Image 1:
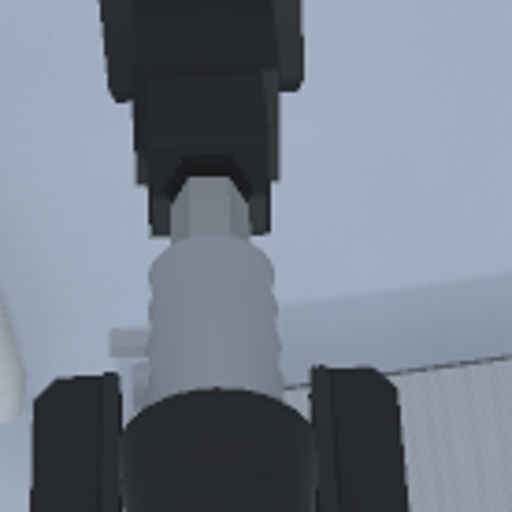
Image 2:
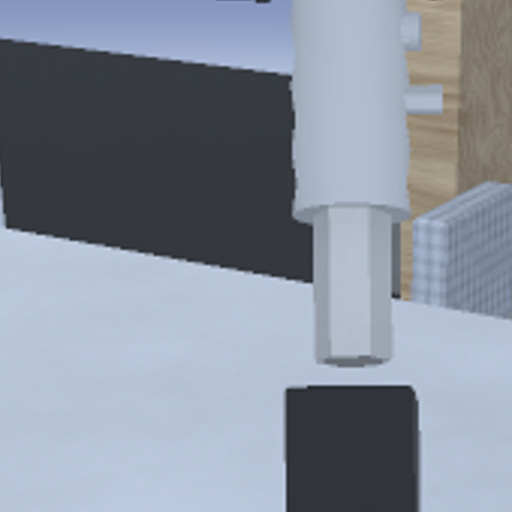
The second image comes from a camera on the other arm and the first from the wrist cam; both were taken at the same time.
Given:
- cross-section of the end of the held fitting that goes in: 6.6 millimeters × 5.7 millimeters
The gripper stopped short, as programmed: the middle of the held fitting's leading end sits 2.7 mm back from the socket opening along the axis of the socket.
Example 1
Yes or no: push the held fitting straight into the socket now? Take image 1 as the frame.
Yes. It's lined up and straight, so push it straight in.
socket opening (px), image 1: (208, 190)
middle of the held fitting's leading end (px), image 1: (209, 205)
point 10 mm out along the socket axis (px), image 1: (210, 247)
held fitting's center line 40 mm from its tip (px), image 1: (218, 484)
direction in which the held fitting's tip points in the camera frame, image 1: [-0.02, -0.55, 0.84]
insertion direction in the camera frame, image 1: [-0.02, -0.55, 0.84]
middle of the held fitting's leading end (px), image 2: (353, 361)
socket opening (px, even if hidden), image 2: (354, 393)
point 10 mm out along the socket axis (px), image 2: (352, 274)
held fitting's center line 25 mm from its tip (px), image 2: (350, 63)
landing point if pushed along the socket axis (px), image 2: (354, 393)
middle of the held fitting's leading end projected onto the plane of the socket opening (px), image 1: (208, 190)
